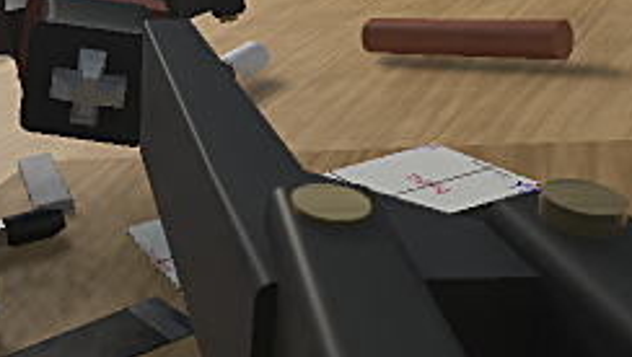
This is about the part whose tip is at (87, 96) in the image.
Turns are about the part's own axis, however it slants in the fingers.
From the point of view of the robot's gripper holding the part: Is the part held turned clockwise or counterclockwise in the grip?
counterclockwise

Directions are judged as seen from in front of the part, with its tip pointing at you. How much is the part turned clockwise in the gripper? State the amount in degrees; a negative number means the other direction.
19
